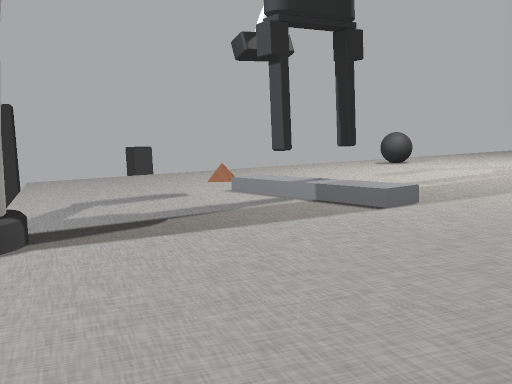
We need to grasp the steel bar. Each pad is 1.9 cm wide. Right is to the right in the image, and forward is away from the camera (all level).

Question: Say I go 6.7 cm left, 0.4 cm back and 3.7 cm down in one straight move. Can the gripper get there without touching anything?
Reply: No.
